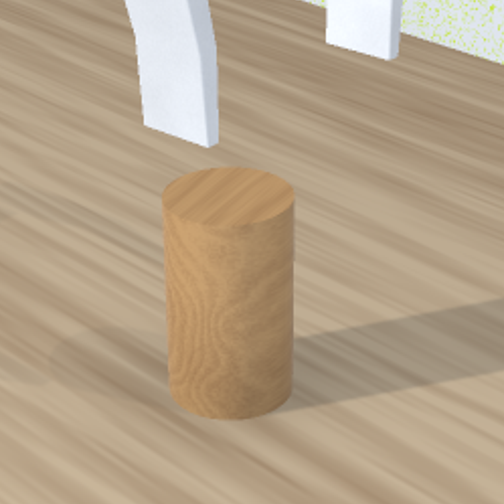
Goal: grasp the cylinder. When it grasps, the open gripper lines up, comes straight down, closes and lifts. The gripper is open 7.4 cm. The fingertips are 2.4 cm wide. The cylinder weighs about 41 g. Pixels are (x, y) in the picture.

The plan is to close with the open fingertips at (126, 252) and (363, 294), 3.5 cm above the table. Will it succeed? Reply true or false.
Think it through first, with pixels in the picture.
Way in: clear.
The fingers overlap it by 2.9 cm from their tips.
Width at the pads: 3.6 cm
Once gripped, the pads press on it head-on.
Weight: about 41 g
Center of mass: (229, 293), 0.9 cm horizontally from the middle of where it's gripped
The pads can hold that.
Answer: true
